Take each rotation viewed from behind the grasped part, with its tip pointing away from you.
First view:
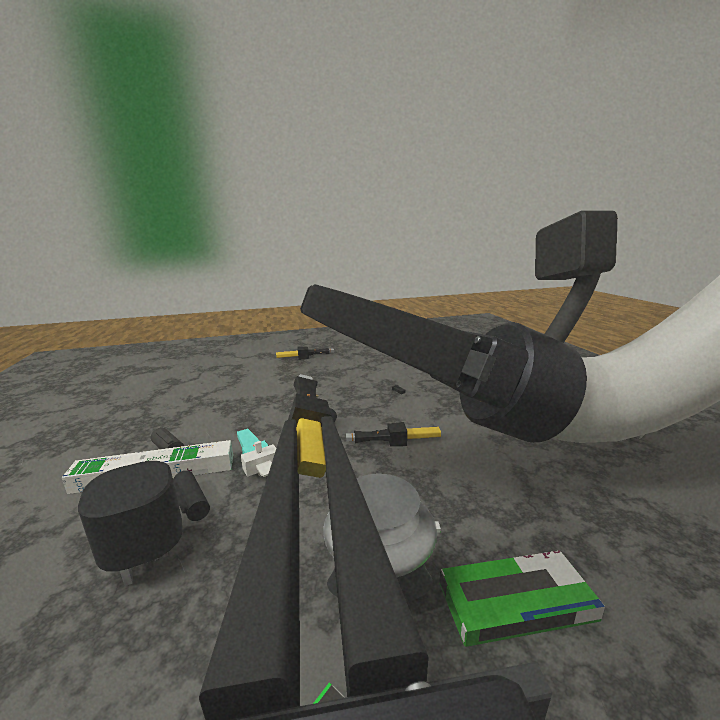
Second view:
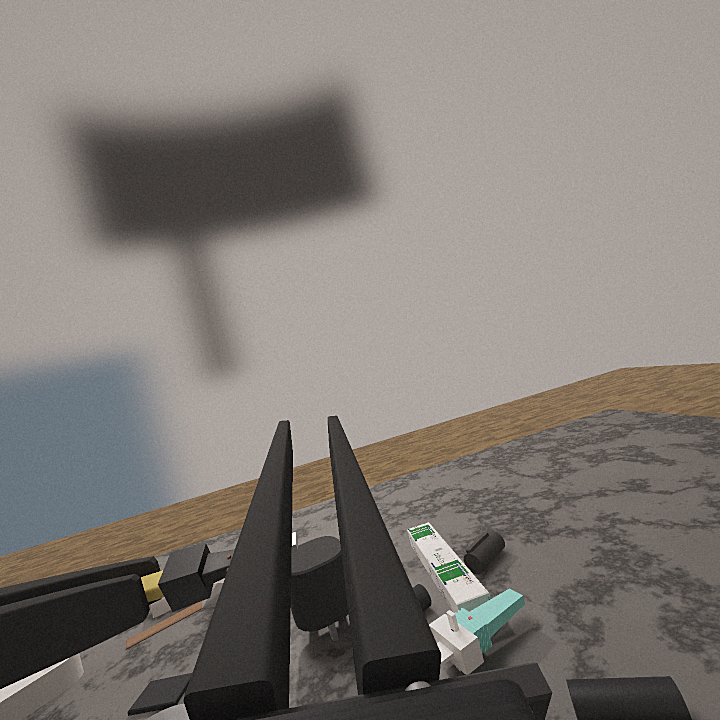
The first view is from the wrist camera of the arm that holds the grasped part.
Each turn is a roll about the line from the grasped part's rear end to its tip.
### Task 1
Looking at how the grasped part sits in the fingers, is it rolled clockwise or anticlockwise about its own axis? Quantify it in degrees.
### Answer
20° clockwise
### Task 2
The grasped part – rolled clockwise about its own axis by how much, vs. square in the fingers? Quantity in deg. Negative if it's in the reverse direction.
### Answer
20
